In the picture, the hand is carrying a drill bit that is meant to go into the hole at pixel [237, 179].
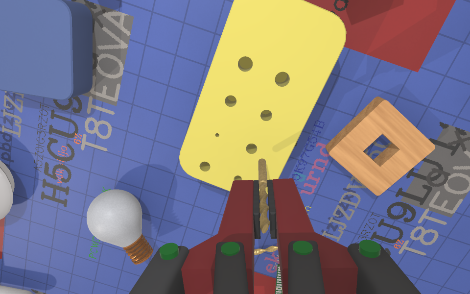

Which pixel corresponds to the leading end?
[262, 161]

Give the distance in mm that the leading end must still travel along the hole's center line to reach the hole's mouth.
6 mm

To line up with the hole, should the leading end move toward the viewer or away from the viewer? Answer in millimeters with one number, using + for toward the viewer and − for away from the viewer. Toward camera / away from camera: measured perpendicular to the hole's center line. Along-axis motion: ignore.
-13

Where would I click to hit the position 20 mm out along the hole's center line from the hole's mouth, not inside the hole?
[235, 199]

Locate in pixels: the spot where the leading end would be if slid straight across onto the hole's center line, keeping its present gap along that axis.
[237, 185]

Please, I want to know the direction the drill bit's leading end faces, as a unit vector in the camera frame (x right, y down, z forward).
[0.08, -0.33, 0.94]

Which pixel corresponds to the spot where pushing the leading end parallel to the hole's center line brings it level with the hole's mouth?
[261, 156]
